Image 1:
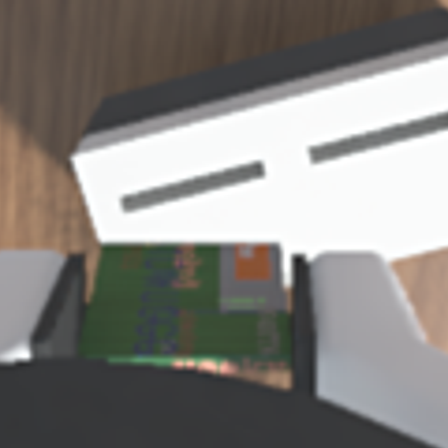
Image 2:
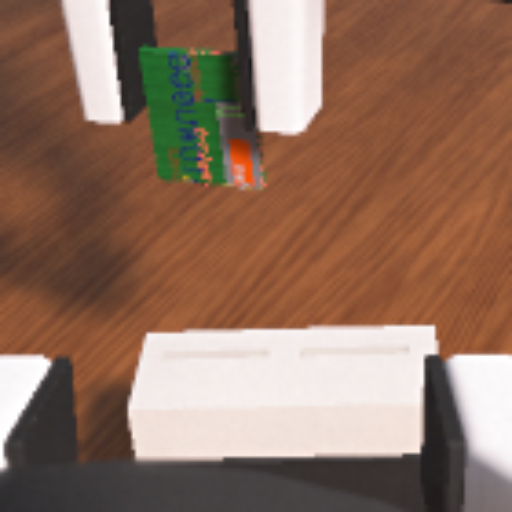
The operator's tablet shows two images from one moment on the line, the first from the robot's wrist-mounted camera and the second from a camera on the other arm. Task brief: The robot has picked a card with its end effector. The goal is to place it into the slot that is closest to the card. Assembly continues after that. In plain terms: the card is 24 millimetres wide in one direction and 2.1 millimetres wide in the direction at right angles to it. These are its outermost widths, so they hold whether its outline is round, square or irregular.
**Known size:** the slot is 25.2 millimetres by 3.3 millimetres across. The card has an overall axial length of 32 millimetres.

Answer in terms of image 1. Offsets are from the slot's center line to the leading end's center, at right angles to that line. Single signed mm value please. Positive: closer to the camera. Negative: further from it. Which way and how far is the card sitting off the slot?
3.8
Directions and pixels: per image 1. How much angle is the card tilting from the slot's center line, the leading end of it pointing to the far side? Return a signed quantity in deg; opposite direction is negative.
-6
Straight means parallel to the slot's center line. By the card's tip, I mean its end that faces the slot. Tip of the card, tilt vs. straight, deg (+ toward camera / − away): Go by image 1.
6°
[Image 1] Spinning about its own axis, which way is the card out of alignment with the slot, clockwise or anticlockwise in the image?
It's out clockwise.
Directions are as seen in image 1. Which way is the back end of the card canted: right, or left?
It's canted right.
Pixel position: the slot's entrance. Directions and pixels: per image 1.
[192, 187]
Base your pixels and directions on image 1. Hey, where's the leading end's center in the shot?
[192, 247]
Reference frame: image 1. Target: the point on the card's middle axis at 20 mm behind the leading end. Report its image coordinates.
[187, 315]
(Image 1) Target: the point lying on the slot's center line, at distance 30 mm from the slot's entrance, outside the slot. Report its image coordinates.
[181, 242]
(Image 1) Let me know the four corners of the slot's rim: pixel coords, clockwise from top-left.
[117, 196], [262, 158], [268, 177], [123, 215]
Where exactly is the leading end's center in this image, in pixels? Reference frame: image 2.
[211, 182]
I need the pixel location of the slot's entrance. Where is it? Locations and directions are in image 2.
[215, 354]
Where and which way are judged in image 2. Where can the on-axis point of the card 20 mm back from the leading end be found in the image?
[201, 102]
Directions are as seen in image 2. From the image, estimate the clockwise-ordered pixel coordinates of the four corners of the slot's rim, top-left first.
[162, 351], [269, 348], [268, 356], [161, 359]
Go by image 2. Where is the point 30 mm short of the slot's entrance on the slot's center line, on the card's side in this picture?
[202, 241]
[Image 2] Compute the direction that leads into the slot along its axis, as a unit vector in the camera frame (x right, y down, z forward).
[0.05, 0.79, 0.62]
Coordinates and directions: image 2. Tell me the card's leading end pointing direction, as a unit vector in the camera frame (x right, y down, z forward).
[0.06, 0.71, 0.70]
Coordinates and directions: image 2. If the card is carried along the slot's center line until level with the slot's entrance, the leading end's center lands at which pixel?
[229, 347]
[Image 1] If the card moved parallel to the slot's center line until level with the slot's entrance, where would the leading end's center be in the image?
[205, 167]
